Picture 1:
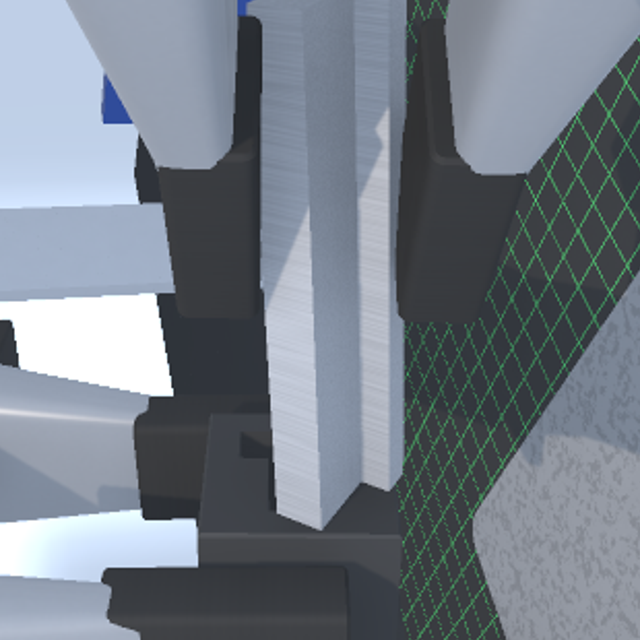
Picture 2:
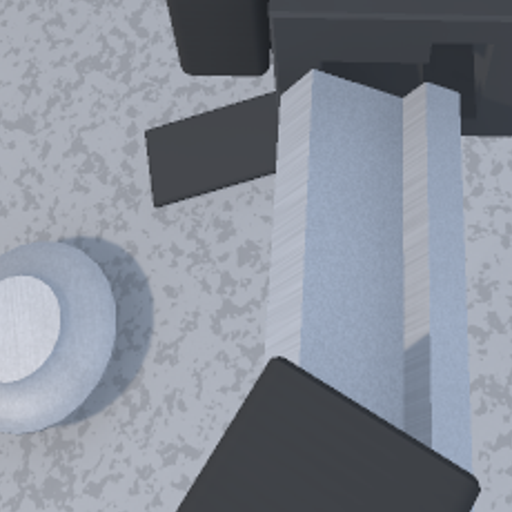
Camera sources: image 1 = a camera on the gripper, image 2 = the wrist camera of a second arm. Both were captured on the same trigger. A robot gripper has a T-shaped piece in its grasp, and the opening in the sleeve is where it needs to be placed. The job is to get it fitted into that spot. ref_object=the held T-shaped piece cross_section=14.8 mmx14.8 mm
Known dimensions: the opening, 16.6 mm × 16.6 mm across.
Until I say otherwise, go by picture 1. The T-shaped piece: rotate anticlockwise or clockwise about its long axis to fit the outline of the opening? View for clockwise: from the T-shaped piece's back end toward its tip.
Anticlockwise

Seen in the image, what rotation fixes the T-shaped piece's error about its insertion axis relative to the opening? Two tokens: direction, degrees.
anticlockwise 31

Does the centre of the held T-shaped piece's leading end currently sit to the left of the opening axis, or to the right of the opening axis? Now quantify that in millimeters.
Right, 3.9 mm

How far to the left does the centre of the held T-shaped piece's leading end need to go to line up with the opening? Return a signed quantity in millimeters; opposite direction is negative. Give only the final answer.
3.9

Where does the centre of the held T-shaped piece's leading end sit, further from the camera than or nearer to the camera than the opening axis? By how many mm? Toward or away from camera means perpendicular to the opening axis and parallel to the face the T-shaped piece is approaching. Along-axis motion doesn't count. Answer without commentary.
Nearer, 4.2 mm

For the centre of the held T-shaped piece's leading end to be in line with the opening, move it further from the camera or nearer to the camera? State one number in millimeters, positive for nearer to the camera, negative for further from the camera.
-4.2

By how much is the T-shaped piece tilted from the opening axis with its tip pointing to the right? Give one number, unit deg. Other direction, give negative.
2
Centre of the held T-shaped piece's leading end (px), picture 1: [327, 487]
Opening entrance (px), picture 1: [298, 469]
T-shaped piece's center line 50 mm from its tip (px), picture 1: [316, 137]
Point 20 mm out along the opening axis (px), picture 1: [299, 345]
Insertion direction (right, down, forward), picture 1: [0.01, 0.89, 0.45]
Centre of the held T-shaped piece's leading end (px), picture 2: [358, 102]
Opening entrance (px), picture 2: [402, 82]
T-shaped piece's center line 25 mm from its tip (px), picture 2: [353, 344]
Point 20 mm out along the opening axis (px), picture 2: [404, 277]
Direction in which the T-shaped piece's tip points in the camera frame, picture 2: [0.02, -0.82, 0.57]
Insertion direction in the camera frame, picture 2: [0.01, -0.85, 0.53]
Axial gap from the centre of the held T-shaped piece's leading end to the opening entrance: 0.5 mm
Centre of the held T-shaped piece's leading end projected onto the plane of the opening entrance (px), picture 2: [358, 98]
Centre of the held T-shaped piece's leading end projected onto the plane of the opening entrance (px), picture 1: [327, 490]

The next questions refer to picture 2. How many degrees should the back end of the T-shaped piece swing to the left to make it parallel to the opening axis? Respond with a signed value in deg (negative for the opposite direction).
0
